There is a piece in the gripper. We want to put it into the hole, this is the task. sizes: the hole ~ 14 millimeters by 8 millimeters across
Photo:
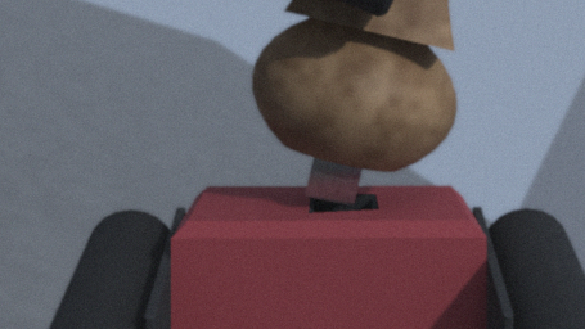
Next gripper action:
Tilt the piece's back end 13° to the left, pivoting on its tip. Roll it 2° anticlockwise, as seen from its back end. Shift the piece 2 mm to the right and 1 mm away from the viewer. Then guide it straight in.
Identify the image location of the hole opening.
x=343, y=201
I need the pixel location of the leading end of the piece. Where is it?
x=330, y=195
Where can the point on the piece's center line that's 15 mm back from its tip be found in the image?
x=355, y=86
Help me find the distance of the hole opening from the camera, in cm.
16.9 cm
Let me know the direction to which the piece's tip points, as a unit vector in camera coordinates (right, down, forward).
[-0.23, 0.97, -0.03]
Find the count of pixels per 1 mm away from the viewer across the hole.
1.4
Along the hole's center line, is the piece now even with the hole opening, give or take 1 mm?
Yes
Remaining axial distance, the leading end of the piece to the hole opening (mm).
1 mm
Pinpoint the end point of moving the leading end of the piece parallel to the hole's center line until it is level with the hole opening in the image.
x=330, y=202
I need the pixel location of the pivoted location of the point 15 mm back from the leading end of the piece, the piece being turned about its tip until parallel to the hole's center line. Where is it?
x=330, y=83
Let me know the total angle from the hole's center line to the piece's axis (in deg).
13°
